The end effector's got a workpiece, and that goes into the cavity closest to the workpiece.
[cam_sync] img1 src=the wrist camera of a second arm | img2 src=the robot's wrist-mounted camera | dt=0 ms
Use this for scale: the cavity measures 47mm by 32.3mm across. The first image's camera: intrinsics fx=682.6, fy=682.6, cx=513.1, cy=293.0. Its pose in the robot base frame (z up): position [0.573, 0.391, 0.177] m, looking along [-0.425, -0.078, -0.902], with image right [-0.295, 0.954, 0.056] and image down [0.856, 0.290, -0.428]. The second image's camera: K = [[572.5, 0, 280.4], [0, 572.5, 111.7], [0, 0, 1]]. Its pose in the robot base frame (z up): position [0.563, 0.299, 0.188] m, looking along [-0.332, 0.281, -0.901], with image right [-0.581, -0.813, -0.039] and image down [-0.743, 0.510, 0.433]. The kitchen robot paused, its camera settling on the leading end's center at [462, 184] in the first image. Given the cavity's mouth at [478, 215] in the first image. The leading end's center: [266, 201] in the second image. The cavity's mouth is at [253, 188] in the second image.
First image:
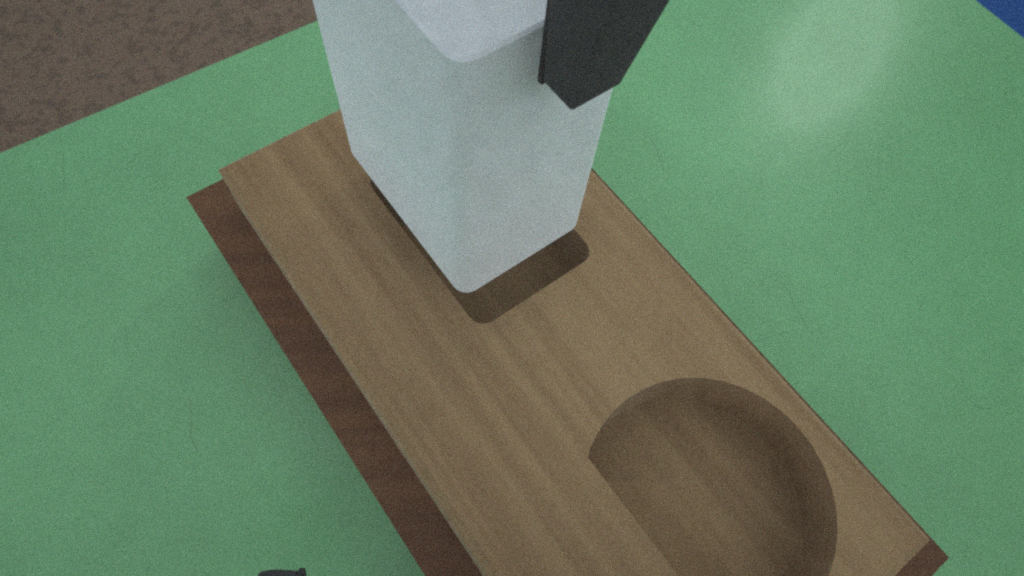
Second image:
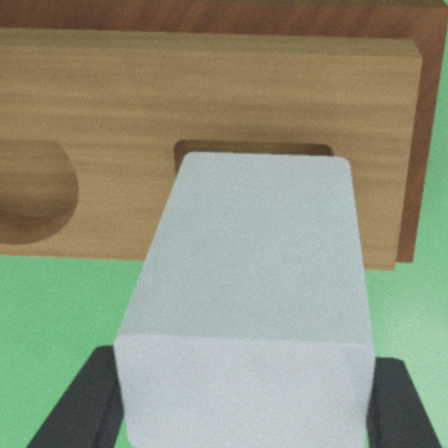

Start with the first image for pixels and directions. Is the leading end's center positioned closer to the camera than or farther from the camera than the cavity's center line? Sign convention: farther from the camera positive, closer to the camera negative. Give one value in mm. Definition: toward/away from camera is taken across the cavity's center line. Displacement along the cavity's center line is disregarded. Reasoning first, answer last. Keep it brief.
The first image: leading end at [462, 184], cavity at [478, 215]
The second image: leading end at [266, 201], cavity at [253, 188]
Let g be the gap along the axis, d the offset away from the first image's camera, and s the offset to the right in the first image
s ≈ -3.6 mm
In the first image it looks 6.7 mm out along the axis: 0.53 g + 0.85 d + 0.02 s = 6.7
In the second image it looks 4.1 mm across the axis (right is positive): 0.89 d - 0.46 s = 4.1
Solving: g = 8.4 mm, d = 2.7 mm
So: +2.7

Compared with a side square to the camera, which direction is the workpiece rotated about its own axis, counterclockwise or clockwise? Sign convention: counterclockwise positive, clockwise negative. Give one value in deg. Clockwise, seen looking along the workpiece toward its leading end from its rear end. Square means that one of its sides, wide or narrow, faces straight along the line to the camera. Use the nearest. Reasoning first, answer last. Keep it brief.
Across its leading end, its midline runs from [403, 217] to [517, 153]
Square to the camera, that would run from [392, 185] to [531, 183]
So it's rolled about 33° counterclockwise
So: +33

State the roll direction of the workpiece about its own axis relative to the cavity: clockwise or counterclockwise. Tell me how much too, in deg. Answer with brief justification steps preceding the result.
Across its leading end, its midline runs from [403, 217] to [517, 153]
Matched to the cavity, that would run from [403, 217] to [517, 153]
So it's rolled about 0°
So: 0°
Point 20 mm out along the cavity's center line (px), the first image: [478, 163]
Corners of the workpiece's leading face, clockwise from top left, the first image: [348, 146], [461, 88], [579, 223], [463, 296]
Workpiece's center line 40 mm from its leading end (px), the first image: [459, 48]
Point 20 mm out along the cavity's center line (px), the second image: [247, 229]
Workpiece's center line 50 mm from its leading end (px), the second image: [251, 338]
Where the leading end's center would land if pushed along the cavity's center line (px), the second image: [267, 185]
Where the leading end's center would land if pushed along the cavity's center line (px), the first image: [462, 205]
